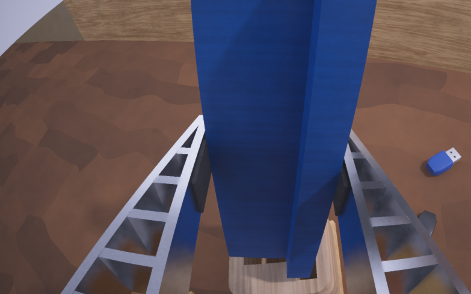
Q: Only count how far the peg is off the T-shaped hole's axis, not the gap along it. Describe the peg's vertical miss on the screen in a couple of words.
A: Too far down

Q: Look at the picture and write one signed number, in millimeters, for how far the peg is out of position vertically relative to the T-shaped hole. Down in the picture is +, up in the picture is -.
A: +1.0 mm

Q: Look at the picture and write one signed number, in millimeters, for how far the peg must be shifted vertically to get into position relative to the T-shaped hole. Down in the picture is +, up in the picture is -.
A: -1.0 mm

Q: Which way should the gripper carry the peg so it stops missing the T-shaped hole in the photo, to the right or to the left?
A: It should carry it to the right.

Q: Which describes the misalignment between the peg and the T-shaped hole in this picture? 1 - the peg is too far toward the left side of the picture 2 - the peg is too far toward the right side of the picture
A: 1

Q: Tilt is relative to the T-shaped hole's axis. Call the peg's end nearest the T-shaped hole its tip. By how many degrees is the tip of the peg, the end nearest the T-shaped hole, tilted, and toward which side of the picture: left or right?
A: 18° to the left

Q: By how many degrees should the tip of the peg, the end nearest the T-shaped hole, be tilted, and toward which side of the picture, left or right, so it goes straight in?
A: 18° to the right

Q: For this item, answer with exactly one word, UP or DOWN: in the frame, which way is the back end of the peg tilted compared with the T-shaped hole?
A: UP

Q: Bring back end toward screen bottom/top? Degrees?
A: Toward screen bottom, 12°
